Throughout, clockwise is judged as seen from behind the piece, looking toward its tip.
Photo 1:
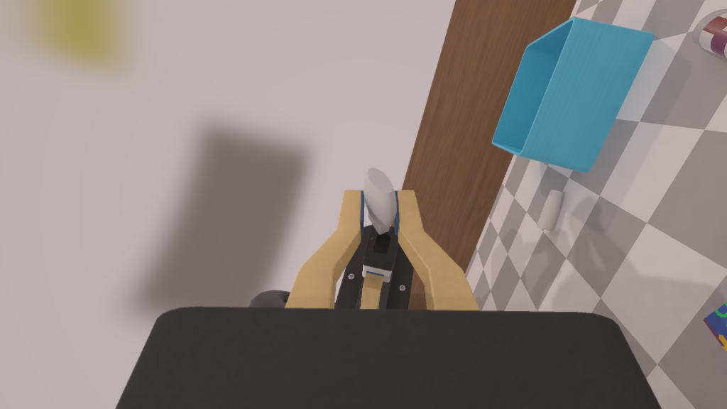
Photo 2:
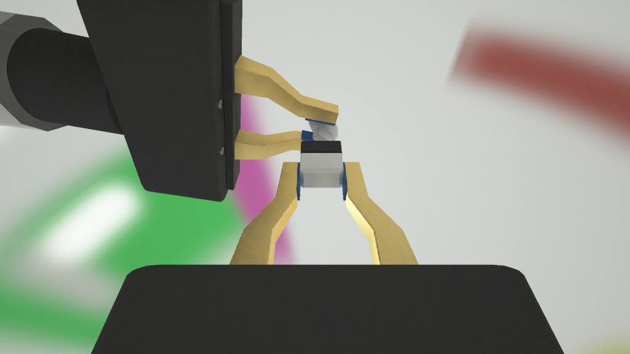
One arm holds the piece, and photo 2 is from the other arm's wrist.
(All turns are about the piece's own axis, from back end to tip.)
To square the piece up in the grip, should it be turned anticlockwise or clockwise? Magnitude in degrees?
clockwise, 27°
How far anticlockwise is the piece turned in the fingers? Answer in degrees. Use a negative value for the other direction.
27
